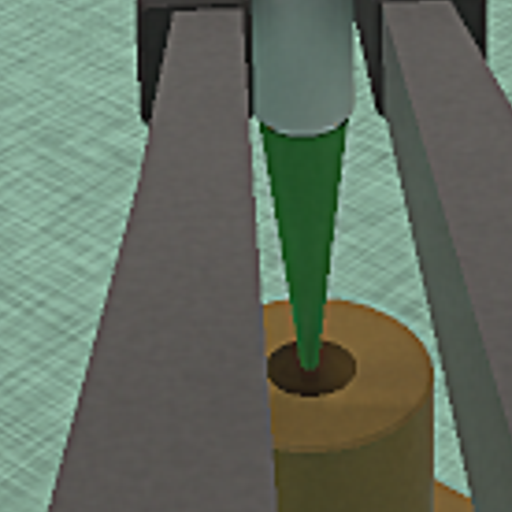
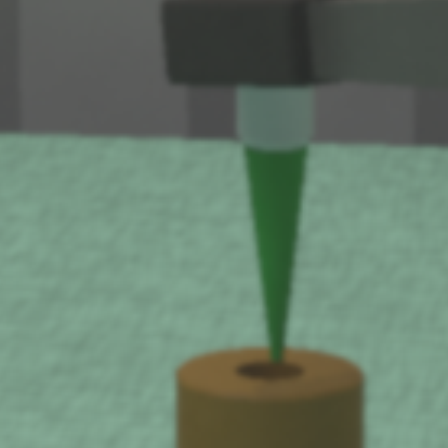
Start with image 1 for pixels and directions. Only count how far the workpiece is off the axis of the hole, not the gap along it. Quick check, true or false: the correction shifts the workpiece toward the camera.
False
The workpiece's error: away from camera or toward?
Toward the camera.
